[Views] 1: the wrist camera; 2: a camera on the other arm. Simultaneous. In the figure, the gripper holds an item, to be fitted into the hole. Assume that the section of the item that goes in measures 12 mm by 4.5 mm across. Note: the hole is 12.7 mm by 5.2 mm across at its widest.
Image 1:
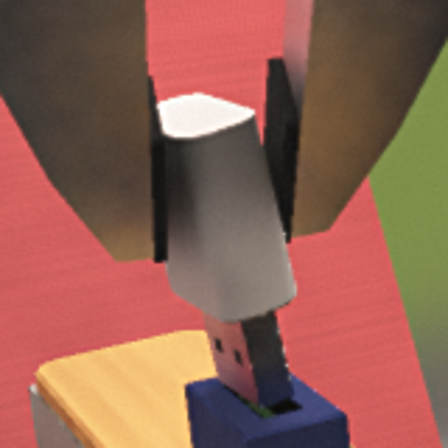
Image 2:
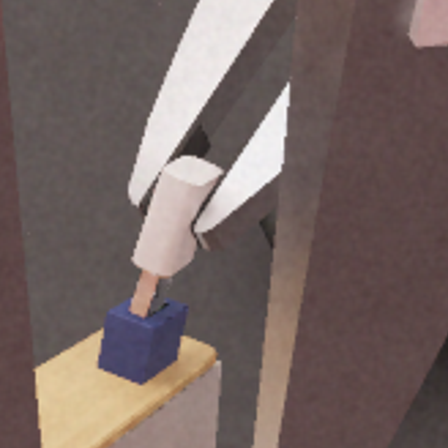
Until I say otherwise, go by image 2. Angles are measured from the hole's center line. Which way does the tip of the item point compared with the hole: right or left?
Left

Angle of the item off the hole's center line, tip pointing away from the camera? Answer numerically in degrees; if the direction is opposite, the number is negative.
2.2

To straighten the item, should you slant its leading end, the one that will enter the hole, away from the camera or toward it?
toward

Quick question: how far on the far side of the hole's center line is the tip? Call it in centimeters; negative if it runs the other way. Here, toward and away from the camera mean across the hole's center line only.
-0.2

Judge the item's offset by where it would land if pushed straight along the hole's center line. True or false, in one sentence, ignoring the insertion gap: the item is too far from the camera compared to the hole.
False, it is not too far from the camera.

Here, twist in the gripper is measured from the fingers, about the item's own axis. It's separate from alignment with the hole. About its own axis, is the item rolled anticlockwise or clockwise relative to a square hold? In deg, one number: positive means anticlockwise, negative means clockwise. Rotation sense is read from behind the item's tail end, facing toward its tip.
16.9
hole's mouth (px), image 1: (262, 396)
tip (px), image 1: (255, 388)
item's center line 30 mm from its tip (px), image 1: (198, 148)
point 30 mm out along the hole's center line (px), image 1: (233, 146)
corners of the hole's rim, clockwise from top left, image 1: (221, 385), (262, 375), (304, 408), (262, 419)
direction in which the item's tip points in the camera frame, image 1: [0.23, 0.94, 0.24]
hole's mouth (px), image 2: (149, 307)
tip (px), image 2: (146, 308)
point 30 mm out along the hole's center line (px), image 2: (175, 182)
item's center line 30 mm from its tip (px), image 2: (187, 187)
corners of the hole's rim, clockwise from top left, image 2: (127, 311), (151, 297), (170, 304), (147, 318)
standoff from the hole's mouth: 0.0 cm
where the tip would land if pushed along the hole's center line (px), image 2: (145, 309)
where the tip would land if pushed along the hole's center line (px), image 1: (256, 391)

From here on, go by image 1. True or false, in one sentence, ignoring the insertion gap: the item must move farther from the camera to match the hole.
False, it must not move farther from the camera.

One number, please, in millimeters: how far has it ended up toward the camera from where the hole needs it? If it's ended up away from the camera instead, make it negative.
-2 mm
